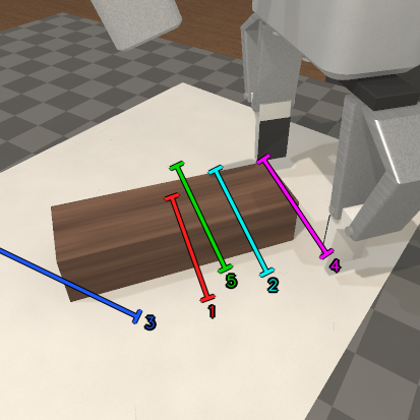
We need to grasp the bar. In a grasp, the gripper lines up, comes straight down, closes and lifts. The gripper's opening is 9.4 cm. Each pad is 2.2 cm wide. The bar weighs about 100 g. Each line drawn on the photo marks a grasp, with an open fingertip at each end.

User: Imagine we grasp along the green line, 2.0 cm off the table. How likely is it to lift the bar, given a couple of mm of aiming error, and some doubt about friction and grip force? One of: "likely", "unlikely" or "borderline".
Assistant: likely
